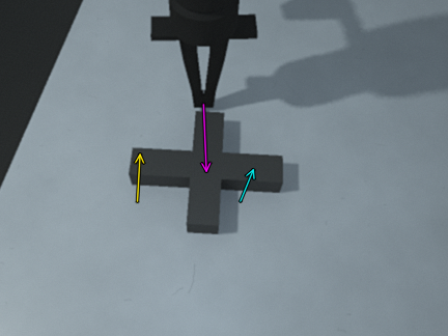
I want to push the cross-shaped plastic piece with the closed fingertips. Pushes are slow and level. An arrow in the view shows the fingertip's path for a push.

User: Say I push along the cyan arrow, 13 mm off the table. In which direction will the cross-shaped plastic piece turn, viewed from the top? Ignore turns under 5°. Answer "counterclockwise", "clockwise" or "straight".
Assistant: counterclockwise
